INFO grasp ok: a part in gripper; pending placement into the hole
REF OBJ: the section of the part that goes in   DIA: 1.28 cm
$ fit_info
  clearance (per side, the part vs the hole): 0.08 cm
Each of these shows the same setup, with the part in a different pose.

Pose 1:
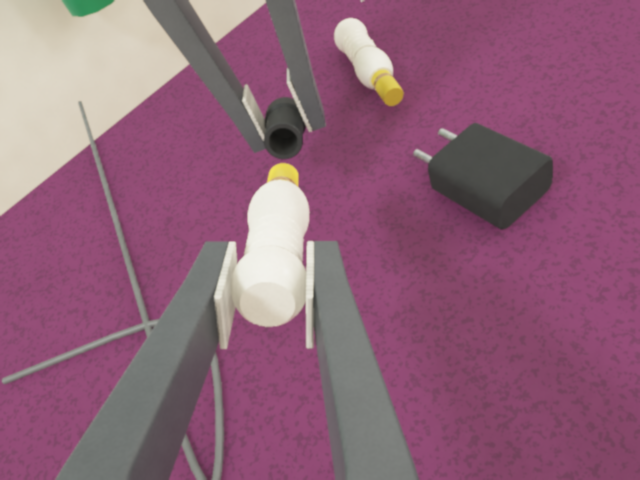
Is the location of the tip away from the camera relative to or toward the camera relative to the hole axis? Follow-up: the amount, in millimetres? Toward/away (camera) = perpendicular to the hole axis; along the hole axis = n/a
Toward, 1 mm
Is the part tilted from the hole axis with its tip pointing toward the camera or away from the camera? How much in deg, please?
Away, 4°
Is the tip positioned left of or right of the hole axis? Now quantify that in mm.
Right, 2 mm

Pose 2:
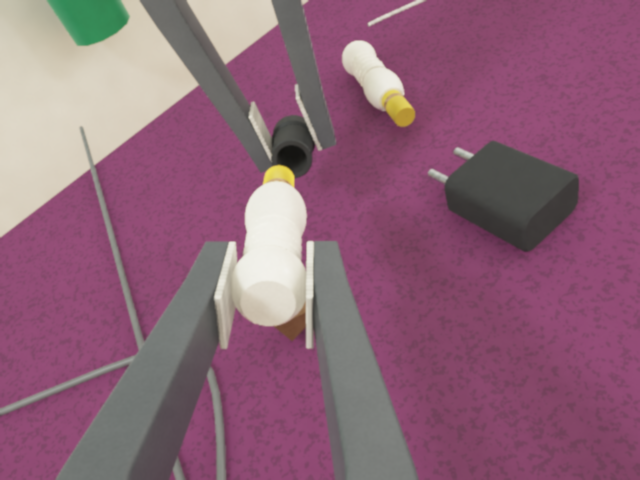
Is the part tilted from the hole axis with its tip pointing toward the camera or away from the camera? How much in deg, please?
Away, 1°
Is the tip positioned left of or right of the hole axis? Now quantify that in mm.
Left, 4 mm

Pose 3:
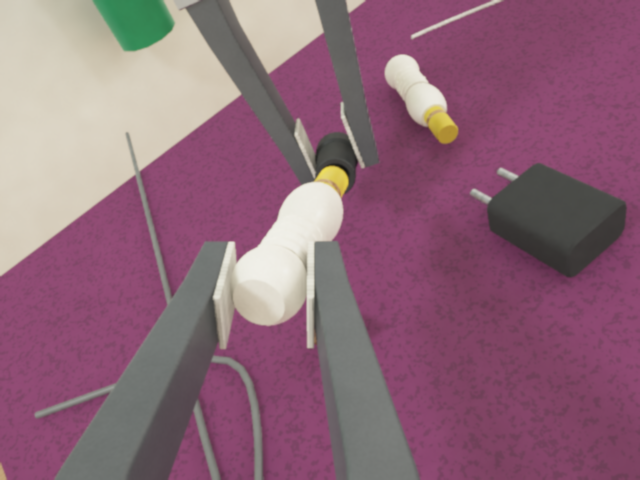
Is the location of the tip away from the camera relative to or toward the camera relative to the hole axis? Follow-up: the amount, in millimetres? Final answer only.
Toward, 9 mm

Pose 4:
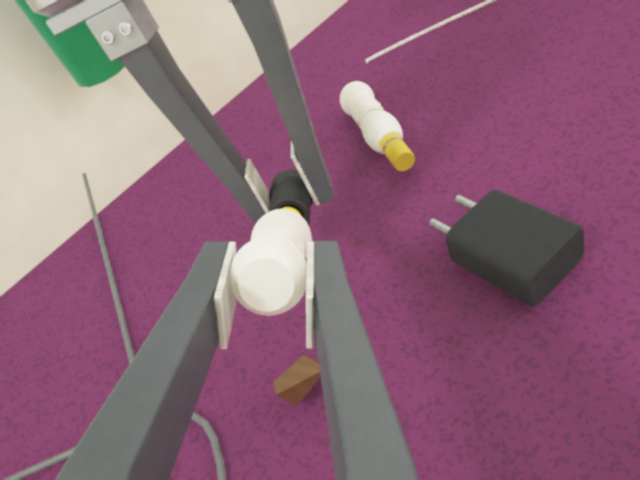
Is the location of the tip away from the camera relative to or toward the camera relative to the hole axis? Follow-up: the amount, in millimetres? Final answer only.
Toward, 3 mm
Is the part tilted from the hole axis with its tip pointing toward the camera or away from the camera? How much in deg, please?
Away, 15°
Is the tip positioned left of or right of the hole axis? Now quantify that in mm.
0 mm

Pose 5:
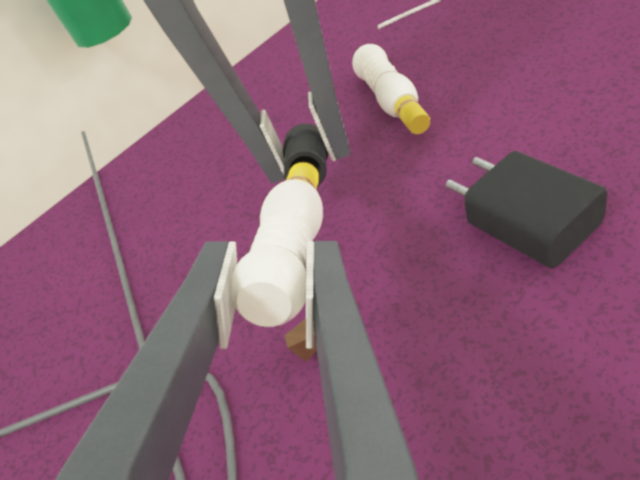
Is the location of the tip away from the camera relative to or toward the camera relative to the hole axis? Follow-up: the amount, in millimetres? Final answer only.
Toward, 2 mm
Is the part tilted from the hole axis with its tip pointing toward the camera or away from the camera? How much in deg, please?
Toward, 1°
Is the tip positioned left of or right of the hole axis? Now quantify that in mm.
0 mm

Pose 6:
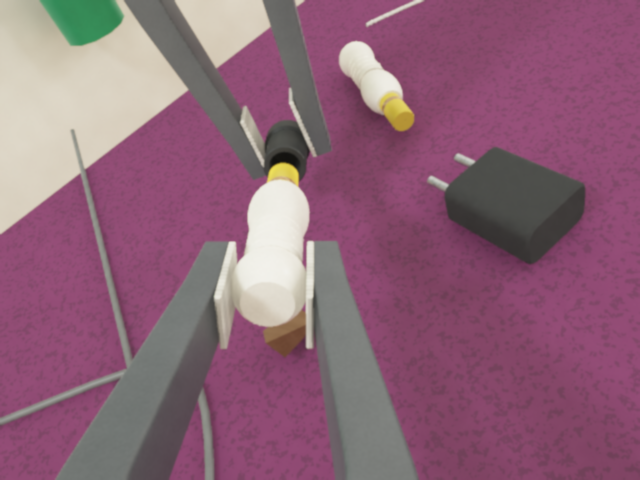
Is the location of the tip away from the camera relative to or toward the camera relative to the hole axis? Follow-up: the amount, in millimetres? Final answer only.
0 mm
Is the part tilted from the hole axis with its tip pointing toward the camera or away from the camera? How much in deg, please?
0°
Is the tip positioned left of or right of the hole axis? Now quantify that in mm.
0 mm

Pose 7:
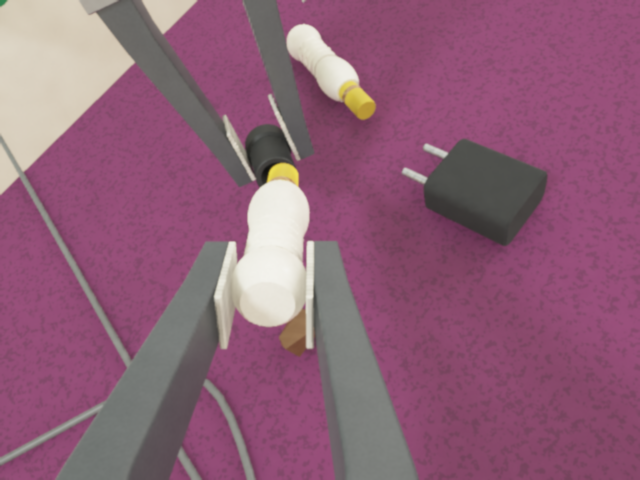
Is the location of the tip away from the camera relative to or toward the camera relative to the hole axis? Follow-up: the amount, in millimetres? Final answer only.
Toward, 8 mm
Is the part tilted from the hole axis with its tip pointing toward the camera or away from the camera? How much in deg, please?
Away, 9°
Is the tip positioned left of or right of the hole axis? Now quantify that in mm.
Right, 3 mm

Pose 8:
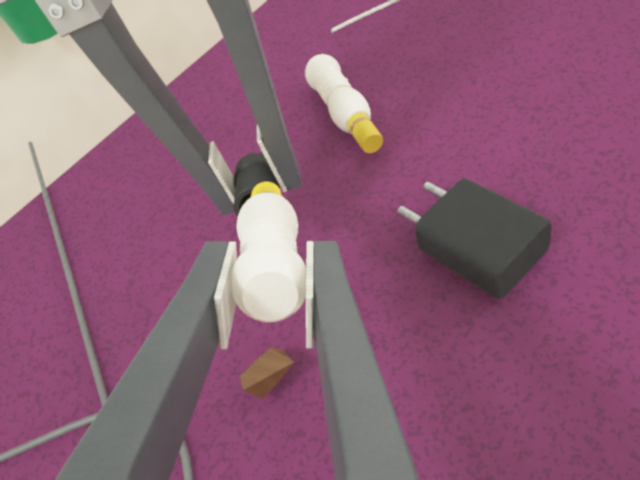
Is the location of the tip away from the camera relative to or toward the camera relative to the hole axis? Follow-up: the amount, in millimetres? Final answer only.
Toward, 7 mm
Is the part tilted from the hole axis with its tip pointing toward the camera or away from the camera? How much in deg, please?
Away, 10°
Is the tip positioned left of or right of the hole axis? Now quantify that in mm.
Right, 5 mm
